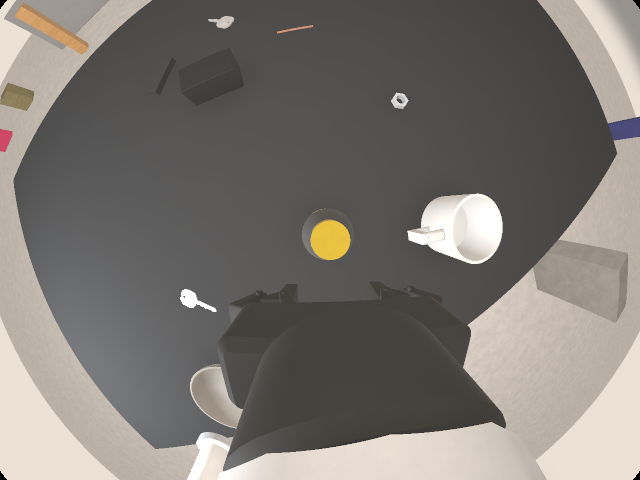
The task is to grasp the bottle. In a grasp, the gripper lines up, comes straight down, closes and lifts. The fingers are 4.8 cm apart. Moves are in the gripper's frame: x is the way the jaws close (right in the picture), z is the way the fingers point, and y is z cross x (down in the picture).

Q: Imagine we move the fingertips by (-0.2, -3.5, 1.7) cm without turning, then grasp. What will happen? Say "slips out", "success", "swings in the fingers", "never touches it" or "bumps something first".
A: success
